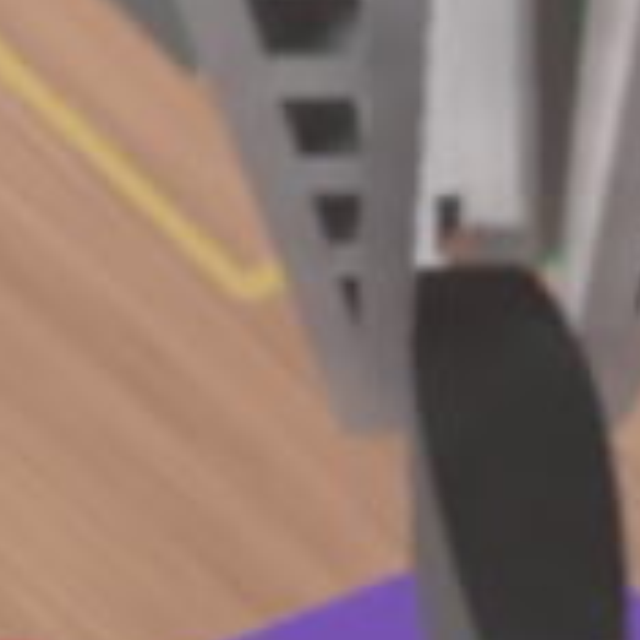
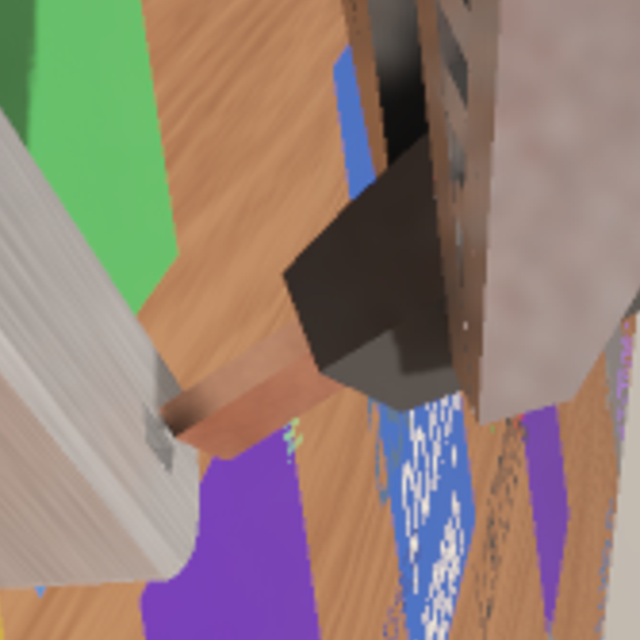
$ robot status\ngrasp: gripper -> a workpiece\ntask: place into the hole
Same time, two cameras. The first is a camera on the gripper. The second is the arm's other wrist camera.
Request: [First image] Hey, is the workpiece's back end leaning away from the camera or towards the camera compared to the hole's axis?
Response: towards
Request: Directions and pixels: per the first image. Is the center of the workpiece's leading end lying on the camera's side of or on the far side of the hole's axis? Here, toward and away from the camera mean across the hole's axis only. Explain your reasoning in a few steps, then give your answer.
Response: The first image: leading end at (457, 269), hole at (449, 229)
The second image: leading end at (196, 437), hole at (158, 441)
Let g be the gap along the axis, d the offset away from the first image's camera, and s the offset to the right in the first image
s ≈ 1.7 mm
In the first image it looks 2.5 mm out along the axis: 0.69 g + 0.72 d - 0.01 s = 2.5
In the second image it looks 2.2 mm out along the axis: 0.97 g + 0.18 d + 0.15 s = 2.2
Solving: g = 1.6 mm, d = 1.9 mm
Final answer: far side
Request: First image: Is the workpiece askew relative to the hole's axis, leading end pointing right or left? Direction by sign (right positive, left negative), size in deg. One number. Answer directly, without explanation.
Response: -11
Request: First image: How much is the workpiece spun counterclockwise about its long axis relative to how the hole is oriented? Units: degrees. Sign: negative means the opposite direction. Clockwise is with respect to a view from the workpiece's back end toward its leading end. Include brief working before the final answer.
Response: Across its leading end, its midline runs from (444, 270) to (470, 269)
Matched to the hole, that would run from (444, 270) to (470, 269)
So it's rolled about 0°
Final answer: 0
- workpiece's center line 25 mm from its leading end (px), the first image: (486, 408)
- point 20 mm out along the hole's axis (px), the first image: (368, 420)
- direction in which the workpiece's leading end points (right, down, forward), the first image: [0.03, -0.35, 0.93]
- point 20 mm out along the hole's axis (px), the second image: (501, 417)
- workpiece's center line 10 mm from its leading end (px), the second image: (329, 352)
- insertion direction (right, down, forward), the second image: [-0.97, 0.09, 0.23]
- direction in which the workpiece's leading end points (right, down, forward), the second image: [-0.76, 0.53, 0.37]
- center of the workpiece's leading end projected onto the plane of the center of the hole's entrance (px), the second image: (168, 439)
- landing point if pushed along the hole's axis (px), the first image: (463, 254)
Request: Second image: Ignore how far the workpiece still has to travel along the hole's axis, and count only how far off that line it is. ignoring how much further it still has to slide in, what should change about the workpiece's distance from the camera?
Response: make it closer
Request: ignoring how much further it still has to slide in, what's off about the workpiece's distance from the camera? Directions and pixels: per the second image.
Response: it's too far
